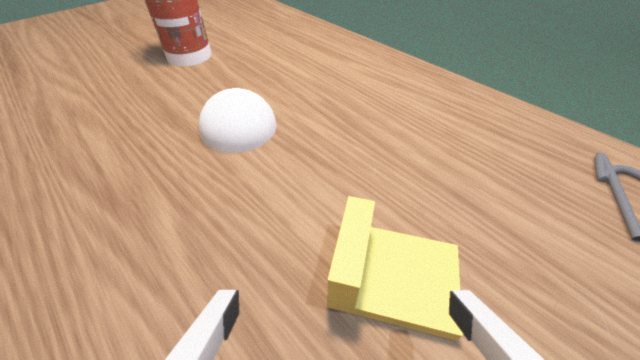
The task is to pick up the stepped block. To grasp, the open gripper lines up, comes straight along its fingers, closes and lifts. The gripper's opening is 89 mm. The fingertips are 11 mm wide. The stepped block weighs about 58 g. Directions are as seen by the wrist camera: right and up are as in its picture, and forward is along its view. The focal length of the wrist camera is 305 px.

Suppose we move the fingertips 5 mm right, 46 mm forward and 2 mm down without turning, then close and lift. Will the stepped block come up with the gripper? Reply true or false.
true

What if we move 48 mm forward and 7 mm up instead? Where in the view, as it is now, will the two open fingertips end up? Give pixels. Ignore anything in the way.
(261, 256) and (413, 256)

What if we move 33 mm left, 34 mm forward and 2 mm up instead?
(194, 273) and (359, 273)
